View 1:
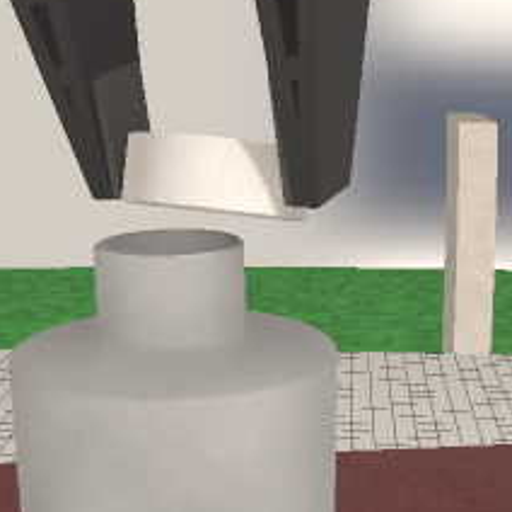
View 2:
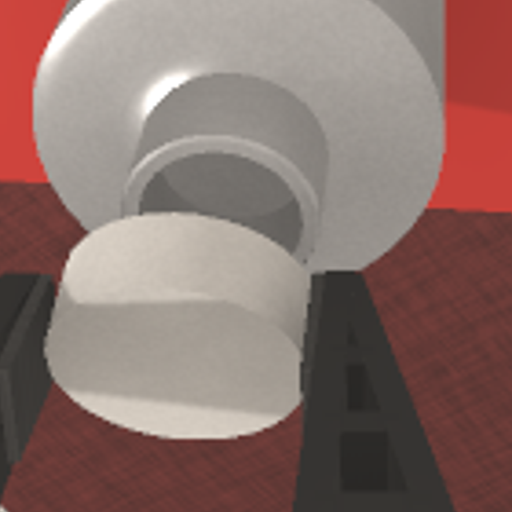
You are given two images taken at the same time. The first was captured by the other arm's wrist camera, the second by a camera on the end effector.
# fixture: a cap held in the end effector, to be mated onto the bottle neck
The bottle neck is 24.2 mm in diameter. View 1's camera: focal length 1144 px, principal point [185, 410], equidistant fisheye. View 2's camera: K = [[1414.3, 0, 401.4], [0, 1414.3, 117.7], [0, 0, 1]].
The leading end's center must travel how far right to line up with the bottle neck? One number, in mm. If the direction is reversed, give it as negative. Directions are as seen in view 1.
-7.5

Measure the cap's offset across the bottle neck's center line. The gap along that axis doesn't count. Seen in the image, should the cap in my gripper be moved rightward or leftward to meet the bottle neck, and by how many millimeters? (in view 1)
Leftward, 7.5 mm

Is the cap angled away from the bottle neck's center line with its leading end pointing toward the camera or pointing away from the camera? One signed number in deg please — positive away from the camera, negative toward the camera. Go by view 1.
-10

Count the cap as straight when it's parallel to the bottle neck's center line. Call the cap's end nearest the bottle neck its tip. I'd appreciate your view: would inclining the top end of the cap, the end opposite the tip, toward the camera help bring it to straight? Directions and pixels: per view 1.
Yes

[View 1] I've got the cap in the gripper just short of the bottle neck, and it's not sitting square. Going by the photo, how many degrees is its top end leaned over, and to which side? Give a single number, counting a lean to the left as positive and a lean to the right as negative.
-8°

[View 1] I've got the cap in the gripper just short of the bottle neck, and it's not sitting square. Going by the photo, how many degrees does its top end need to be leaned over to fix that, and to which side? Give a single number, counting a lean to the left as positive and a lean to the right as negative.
8°

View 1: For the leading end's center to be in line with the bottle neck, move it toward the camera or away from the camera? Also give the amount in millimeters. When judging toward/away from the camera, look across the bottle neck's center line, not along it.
Toward, 4.9 mm

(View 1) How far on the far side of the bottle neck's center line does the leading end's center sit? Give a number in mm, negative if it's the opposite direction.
4.9
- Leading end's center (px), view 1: [213, 211]
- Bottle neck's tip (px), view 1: [168, 241]
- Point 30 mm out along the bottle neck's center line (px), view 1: [162, 53]
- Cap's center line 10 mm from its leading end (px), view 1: [220, 150]
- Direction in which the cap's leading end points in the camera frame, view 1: [-0.11, 0.98, 0.16]
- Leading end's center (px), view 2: [191, 292]
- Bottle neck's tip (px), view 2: [220, 220]
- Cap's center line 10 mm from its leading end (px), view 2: [178, 361]
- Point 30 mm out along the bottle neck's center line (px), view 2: [182, 397]
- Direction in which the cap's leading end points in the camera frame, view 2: [0.05, -0.71, 0.70]
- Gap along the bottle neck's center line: 3.9 mm
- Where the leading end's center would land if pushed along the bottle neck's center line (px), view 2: [195, 272]
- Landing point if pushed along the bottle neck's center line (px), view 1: [214, 234]

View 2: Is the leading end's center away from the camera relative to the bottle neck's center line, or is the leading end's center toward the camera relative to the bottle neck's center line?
Away
